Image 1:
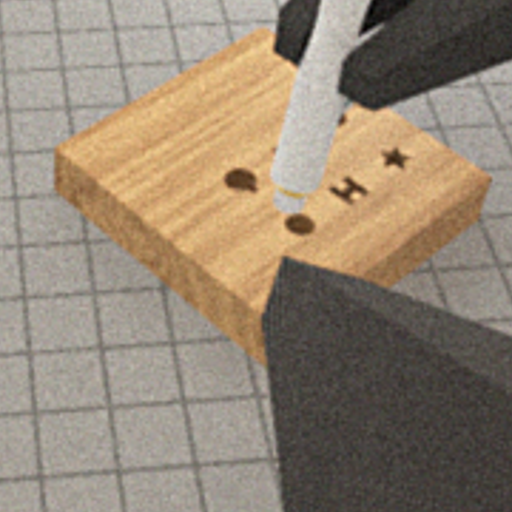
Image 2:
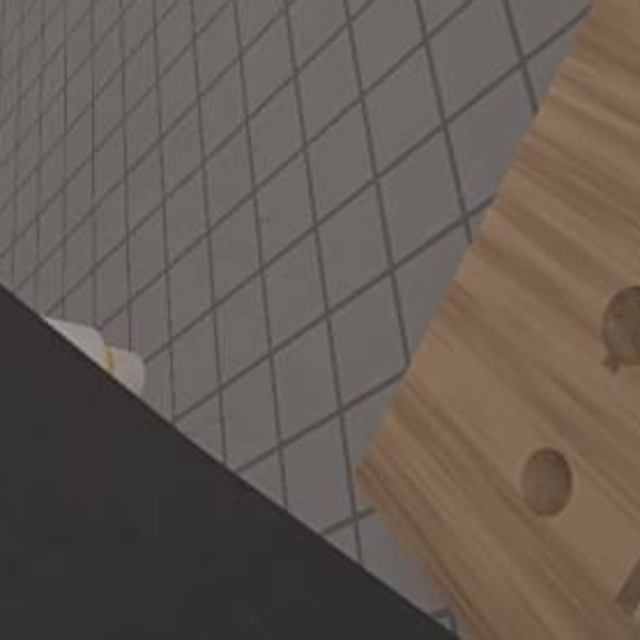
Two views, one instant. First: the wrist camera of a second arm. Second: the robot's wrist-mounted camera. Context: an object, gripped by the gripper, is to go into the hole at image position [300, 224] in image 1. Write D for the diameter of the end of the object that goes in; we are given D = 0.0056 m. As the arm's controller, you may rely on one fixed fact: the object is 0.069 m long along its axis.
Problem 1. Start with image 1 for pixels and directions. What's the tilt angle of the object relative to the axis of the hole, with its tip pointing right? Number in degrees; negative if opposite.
-4
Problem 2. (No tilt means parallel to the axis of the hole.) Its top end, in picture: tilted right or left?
right
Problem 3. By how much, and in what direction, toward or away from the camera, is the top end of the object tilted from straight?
8° away from the camera
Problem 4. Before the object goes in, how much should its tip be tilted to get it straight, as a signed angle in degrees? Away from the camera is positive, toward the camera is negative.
+8°
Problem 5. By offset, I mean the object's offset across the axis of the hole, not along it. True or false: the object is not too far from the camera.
True
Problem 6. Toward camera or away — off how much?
25 mm toward the camera.
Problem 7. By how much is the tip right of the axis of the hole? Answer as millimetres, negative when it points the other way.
-3
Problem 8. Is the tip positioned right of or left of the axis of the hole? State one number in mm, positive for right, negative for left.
-3
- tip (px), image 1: [288, 204]
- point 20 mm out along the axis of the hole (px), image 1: [313, 154]
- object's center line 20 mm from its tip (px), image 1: [313, 112]
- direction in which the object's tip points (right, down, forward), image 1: [-0.12, 0.76, 0.64]
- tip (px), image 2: [130, 377]
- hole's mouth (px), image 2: [546, 482]
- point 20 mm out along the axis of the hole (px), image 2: [351, 428]
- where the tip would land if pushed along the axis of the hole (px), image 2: [379, 446]
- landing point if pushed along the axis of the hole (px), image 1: [268, 311]
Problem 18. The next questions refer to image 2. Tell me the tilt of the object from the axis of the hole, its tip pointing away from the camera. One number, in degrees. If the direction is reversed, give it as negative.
9
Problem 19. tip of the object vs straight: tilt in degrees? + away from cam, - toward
+9°
